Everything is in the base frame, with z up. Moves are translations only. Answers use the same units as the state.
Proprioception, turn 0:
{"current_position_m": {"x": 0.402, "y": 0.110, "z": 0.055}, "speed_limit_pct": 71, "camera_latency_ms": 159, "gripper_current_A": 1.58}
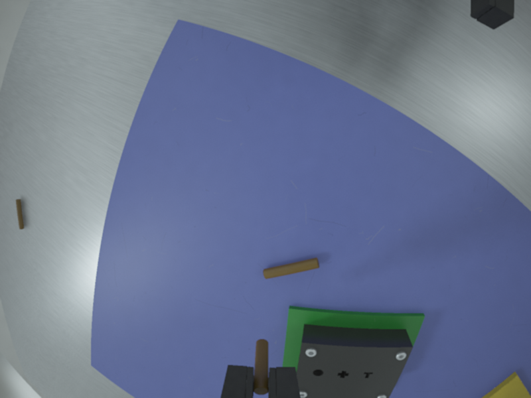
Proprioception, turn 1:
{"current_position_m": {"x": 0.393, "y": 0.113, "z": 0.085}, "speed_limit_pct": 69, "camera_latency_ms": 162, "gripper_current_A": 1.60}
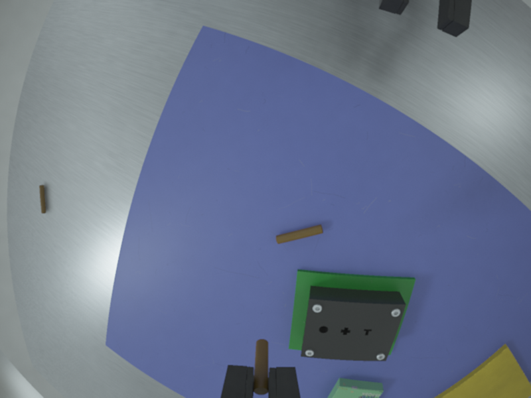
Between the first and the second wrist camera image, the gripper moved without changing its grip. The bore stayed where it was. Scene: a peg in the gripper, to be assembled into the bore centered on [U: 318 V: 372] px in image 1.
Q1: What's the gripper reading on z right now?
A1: 0.085
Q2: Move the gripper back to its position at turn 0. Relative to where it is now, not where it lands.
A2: {"x": 0.009, "y": -0.003, "z": -0.030}
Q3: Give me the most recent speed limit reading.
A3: 69%
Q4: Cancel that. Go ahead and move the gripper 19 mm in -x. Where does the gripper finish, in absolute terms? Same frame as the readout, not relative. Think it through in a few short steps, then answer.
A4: Now at {"x": 0.393, "y": 0.113, "z": 0.085}
Move by {"x": -0.019, "y": 0.000, "z": 0.000}
x: 0.393 - 0.019 = 0.374
y: 0.113 + 0.000 = 0.113
z: 0.085 + 0.000 = 0.085
So: {"x": 0.374, "y": 0.113, "z": 0.085}
